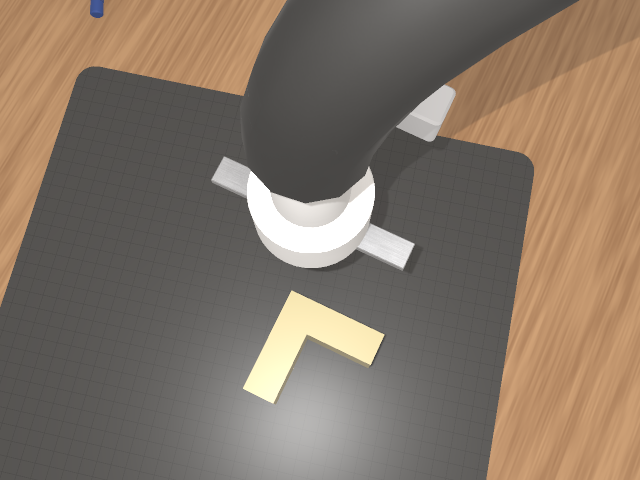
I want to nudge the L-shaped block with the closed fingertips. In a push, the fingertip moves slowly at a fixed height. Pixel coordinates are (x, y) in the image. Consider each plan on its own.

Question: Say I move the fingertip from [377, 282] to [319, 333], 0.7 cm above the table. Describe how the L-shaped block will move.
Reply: It slides along with almost no turn.

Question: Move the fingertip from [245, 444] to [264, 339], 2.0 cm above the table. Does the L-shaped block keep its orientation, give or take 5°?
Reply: No

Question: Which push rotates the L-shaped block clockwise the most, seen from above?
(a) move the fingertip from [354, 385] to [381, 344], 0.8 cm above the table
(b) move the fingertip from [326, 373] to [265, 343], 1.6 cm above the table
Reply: (b)

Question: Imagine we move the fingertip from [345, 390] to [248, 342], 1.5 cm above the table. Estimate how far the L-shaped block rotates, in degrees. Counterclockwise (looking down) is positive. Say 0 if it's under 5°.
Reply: -32

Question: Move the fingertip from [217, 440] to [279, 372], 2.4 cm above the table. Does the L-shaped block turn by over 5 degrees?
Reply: No.

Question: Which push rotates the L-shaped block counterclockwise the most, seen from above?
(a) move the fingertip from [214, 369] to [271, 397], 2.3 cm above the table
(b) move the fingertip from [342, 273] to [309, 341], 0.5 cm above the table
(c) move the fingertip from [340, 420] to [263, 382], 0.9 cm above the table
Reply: (a)

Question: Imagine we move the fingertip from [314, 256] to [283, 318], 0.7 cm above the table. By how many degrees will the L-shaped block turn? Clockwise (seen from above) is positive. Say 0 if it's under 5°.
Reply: -24

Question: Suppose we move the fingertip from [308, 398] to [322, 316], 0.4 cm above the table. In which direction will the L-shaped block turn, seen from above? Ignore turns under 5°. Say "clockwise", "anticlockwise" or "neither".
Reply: anticlockwise

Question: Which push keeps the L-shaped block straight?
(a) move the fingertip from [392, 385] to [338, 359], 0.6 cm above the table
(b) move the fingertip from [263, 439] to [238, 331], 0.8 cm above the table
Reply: (a)
